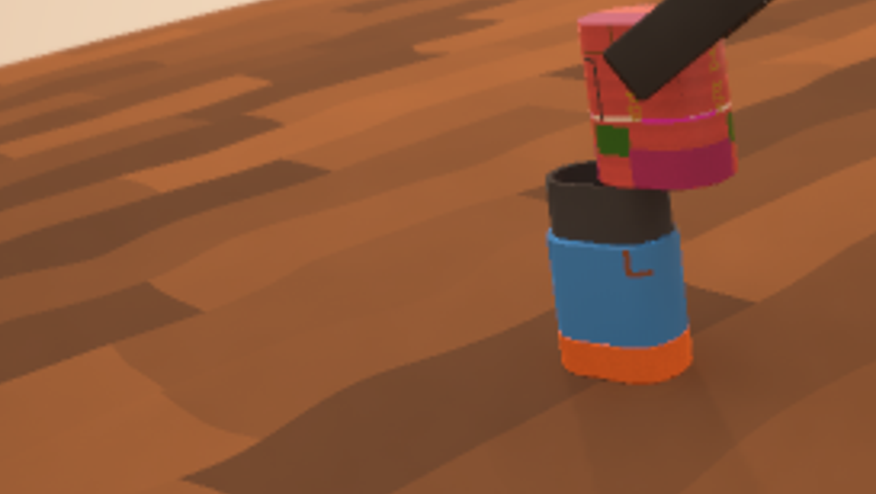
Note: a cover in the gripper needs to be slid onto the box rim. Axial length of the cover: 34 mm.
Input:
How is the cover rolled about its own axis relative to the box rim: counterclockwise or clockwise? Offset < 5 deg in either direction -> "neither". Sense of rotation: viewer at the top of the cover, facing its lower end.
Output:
neither

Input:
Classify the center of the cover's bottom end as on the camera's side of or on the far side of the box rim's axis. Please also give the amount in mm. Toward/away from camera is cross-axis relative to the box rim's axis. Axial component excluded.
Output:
Unclear from this view: somewhere between 14.0 mm to the camera's side and 3.0 mm to the camera's side. A closer look or another angle would help.

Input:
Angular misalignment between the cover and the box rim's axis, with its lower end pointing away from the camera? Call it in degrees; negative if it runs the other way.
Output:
-1

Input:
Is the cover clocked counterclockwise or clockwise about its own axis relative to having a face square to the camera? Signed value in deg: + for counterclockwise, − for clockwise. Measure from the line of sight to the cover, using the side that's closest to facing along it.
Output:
-35

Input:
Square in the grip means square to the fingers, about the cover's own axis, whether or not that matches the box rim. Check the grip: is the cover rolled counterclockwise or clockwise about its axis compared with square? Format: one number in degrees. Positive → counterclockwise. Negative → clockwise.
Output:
-20

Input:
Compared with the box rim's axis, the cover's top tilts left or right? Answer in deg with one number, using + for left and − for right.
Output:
+1

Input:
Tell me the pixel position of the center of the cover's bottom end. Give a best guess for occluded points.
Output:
(668, 174)

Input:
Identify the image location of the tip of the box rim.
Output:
(605, 173)

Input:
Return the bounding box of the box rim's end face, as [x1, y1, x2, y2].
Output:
[544, 160, 667, 188]

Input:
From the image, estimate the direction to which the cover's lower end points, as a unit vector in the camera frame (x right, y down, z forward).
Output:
[0.13, 0.95, 0.27]

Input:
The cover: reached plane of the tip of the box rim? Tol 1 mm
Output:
Yes

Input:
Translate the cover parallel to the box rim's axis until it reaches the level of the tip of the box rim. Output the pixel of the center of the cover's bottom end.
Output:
(668, 177)

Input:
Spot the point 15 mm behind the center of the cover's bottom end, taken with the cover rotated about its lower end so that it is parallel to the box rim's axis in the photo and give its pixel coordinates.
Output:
(661, 105)
